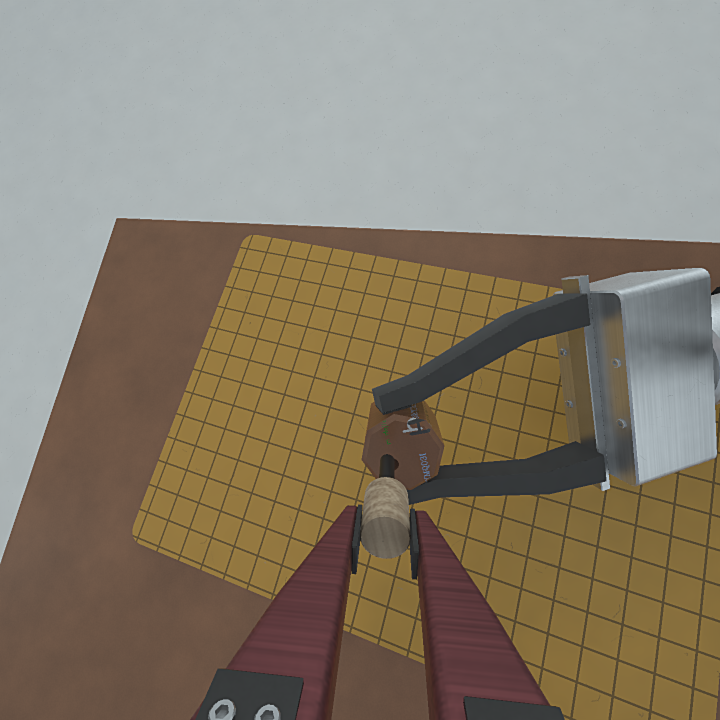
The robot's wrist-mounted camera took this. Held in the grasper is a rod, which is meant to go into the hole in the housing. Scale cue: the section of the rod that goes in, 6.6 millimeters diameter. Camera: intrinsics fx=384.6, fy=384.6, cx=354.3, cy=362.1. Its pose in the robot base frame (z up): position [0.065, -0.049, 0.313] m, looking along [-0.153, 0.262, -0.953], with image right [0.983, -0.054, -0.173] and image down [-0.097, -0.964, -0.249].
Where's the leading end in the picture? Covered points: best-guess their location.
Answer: (387, 460)
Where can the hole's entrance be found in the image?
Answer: (392, 464)
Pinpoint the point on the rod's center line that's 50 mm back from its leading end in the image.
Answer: (385, 532)
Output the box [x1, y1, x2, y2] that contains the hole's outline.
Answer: [385, 458, 398, 470]
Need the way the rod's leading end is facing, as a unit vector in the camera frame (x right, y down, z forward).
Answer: [0.10, -0.23, 0.97]
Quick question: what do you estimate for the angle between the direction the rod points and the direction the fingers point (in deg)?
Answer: 0°
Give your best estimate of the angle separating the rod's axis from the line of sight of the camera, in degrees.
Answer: 28°
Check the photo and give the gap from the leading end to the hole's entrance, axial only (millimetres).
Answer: 14.0 mm
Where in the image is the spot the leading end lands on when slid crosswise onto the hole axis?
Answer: (392, 479)
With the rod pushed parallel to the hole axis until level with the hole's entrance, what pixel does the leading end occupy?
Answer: (387, 447)
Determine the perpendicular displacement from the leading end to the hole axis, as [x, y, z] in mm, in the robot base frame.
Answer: [1.2, -8.3, -4.5]
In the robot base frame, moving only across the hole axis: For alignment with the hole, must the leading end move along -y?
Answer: yes
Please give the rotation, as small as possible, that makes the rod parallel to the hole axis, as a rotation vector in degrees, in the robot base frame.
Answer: [0, 0, 0]
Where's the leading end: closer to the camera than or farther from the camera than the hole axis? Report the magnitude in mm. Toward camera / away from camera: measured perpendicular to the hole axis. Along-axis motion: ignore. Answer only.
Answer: closer, 9.2 mm
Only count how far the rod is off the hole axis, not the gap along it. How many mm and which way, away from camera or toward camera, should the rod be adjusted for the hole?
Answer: 9.2 mm away from the camera.
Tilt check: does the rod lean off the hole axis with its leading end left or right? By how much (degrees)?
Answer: 0°
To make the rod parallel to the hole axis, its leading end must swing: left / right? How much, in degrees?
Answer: 0°
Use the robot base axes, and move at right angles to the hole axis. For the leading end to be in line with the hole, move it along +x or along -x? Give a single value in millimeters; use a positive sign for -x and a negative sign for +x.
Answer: -1.2
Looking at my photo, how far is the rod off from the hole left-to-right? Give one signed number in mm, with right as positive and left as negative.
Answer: -2.3 mm
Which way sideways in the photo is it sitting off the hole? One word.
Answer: left
